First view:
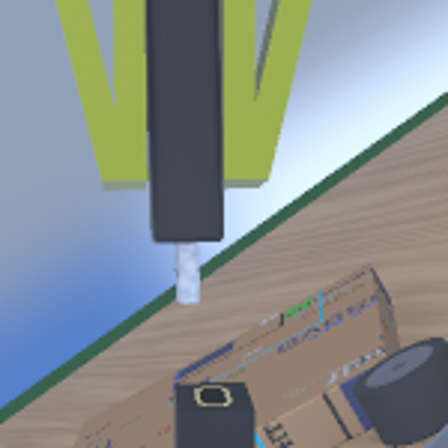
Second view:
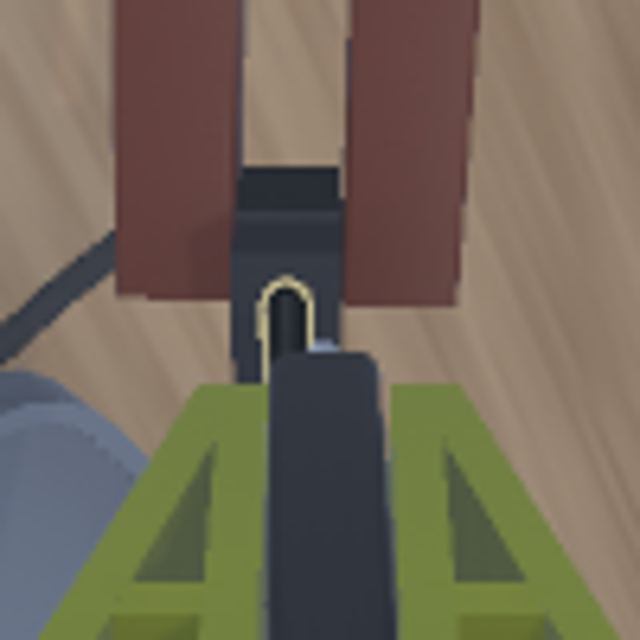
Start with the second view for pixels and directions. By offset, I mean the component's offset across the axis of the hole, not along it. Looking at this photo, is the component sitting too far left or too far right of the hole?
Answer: It's sitting too far right.

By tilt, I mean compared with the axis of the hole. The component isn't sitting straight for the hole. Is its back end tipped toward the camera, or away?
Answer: Away

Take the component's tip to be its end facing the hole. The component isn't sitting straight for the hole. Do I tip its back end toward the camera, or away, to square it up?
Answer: Toward
